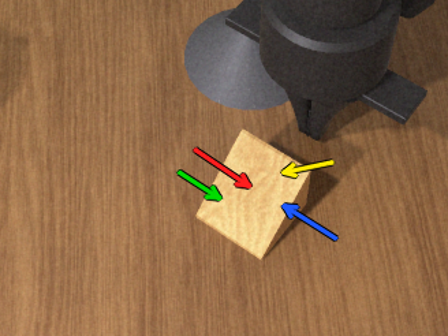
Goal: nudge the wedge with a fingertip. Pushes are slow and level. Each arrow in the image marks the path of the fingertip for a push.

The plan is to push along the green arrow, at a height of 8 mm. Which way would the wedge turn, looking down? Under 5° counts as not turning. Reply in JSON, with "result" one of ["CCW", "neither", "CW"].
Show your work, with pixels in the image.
The push goes from (179, 172) to (219, 197).
In the image, it goes mostly right.
The center of mass is at (258, 191). Projected to the push's height, it's at (258, 196).
The push's line passes below the center of mass.
Pushing right, below the center of mass, turns it counterclockwise.
Answer: {"result": "CCW"}
